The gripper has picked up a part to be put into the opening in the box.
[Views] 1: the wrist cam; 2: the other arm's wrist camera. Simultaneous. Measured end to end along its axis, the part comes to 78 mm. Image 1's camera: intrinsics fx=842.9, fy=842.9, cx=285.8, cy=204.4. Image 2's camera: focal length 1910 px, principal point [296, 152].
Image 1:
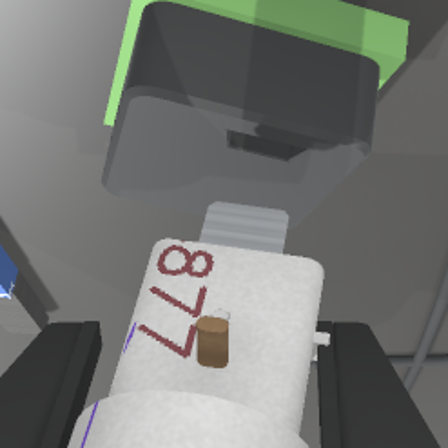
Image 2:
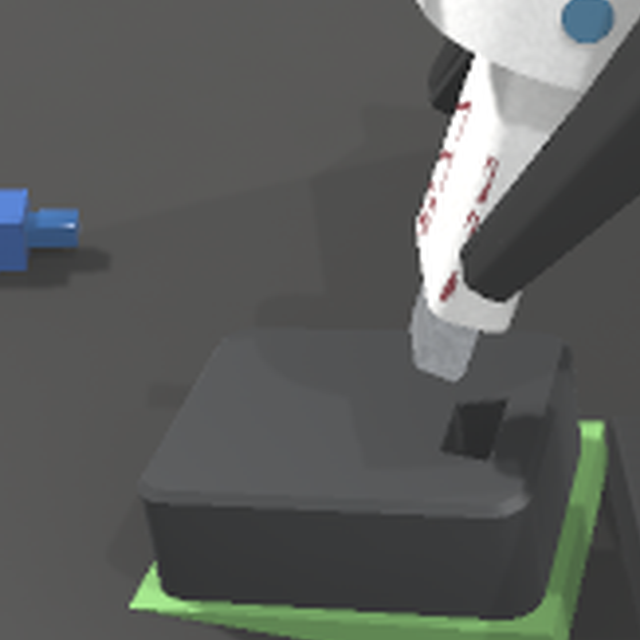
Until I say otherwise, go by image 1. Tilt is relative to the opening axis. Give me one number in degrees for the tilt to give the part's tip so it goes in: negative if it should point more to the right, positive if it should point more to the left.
+3°
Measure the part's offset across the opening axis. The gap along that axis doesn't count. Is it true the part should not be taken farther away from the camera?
Yes
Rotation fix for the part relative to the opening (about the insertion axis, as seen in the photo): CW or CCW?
CW
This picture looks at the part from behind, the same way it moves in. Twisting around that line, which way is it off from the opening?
Counterclockwise.
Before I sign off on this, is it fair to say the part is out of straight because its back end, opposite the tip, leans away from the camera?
No
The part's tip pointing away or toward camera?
away
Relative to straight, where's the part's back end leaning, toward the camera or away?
It's leaning toward the camera.
